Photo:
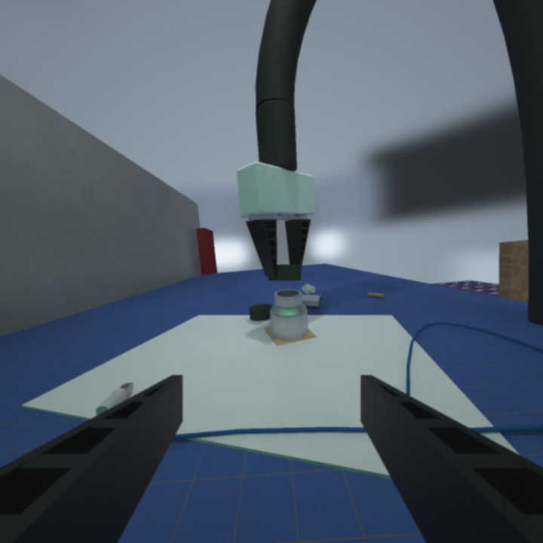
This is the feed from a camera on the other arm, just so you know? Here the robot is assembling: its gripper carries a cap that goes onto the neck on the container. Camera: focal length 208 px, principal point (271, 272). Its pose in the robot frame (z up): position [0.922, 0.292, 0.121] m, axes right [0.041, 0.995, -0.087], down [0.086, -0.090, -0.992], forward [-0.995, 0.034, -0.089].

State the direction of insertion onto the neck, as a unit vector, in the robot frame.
[-0.11, -0.03, -0.99]
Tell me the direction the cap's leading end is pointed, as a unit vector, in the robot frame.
[0.10, -0.08, -0.99]
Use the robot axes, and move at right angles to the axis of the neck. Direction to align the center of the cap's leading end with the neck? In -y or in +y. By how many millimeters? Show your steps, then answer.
Move right ≈ 3.7 mm, along [0.11, 0.99, -0.04]
Move away from the camera ≈ 8.7 mm, along [-0.99, 0.11, 0.11]
y: 3.7 × 0.99 + 8.7 × 0.11 = 4.6 mm
Final answer: 4.6 mm +y
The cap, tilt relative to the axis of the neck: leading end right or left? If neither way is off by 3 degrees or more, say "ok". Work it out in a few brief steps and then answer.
Leading end at (284, 280)
20 mm back along its center line: (284, 265)
If it were straight, that would be at (284, 265)
The difference has a component of 0.4 px right
At about 0.74 px/mm, that's 0.4 / 0.74 = 0.5 mm
Its rear end leans asin(0.5 / 20) = 1° that way, so its leading end points left
Final answer: ok
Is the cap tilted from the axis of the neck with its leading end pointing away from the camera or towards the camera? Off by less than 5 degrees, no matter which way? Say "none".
Towards
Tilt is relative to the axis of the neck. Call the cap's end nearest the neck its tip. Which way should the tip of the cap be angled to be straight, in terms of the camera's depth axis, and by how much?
Away from the camera, 12°
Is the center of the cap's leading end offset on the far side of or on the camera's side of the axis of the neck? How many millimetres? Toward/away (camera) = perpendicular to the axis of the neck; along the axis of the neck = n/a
Can't tell exactly from this view: somewhere between 25.0 mm to the camera's side and 5.0 mm to the camera's side. A closer look or another angle would help.
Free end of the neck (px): (287, 293)
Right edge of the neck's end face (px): (301, 292)
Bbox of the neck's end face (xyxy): [274, 289, 301, 297]
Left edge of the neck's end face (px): (274, 293)
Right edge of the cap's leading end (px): (301, 280)
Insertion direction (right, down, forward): [0.05, 0.98, 0.20]
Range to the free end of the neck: 29.8 cm
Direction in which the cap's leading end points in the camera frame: [0.01, 1.00, -0.01]
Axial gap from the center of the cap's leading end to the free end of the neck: 20.9 mm
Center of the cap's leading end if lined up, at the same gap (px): (287, 278)
